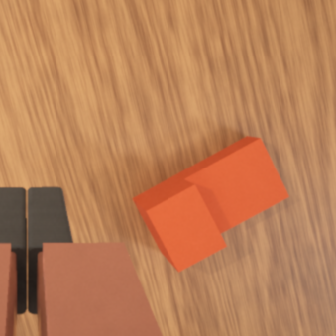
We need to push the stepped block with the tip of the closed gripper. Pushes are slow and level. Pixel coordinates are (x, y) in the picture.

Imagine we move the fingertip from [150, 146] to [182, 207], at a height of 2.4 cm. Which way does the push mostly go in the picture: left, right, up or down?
down

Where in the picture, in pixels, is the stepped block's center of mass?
[201, 205]

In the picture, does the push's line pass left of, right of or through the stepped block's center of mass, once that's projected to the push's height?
Left of it

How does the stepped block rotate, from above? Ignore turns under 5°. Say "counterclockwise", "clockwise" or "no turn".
counterclockwise
